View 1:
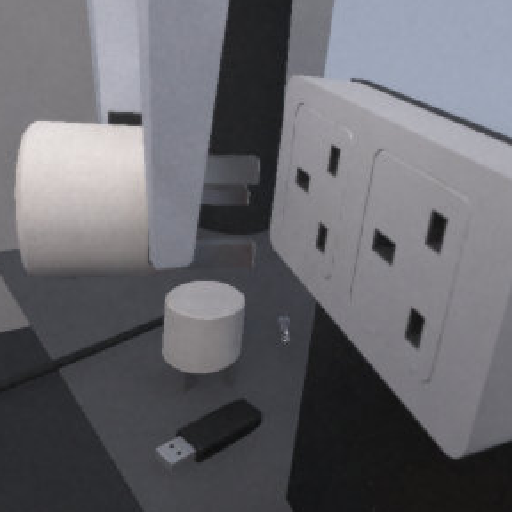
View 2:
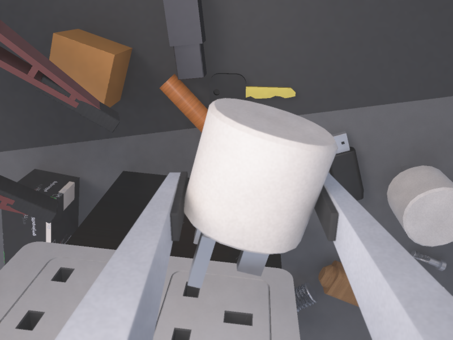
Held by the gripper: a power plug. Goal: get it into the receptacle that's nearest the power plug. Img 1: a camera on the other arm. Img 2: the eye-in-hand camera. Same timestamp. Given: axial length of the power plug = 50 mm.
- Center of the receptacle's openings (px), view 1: [313, 188]
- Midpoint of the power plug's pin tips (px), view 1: [251, 201]
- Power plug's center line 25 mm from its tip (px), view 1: [149, 200]
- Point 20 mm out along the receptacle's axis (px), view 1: [242, 188]
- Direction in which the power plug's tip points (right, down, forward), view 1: [0.93, 0.00, 0.38]
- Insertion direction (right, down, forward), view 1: [0.84, -0.03, 0.55]
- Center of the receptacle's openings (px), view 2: [215, 315]
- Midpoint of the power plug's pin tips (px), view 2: [225, 265]
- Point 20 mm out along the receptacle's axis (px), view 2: [219, 265]
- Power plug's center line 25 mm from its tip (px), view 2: [248, 198]
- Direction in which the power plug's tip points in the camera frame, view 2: [-0.27, 0.90, 0.35]
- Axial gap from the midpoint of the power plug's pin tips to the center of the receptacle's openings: 16.7 mm
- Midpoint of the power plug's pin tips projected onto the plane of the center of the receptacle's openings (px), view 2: [222, 306]
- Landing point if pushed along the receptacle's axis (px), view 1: [308, 201]

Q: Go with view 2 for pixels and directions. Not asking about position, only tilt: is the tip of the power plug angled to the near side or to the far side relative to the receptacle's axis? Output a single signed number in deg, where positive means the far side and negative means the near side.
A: -2

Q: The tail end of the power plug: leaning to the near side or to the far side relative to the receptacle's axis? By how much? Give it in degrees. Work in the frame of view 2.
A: 2° to the far side

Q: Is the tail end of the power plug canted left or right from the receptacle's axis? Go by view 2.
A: Right

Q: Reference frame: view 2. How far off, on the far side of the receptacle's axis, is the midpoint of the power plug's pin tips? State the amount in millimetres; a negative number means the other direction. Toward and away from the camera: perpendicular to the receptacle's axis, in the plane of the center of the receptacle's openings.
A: 4.4

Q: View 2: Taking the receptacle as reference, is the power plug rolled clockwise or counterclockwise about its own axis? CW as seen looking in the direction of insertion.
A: Counterclockwise

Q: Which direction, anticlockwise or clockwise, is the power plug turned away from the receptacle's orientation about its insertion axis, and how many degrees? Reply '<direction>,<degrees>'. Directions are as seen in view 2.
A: anticlockwise,4

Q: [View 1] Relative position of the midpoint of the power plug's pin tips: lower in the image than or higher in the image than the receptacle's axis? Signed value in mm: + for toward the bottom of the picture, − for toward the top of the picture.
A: 3.5

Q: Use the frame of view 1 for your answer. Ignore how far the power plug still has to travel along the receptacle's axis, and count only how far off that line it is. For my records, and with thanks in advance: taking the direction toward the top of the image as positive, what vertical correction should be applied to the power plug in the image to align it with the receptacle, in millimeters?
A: +3.5 mm
